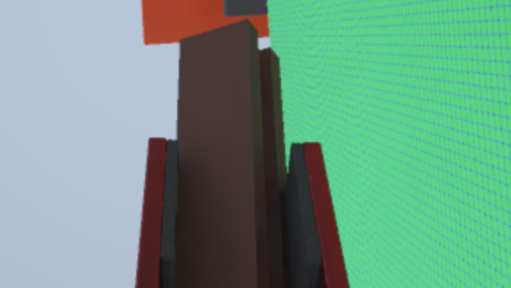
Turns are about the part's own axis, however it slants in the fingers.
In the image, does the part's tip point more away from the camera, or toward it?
Away
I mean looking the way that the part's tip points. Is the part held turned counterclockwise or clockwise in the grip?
Counterclockwise
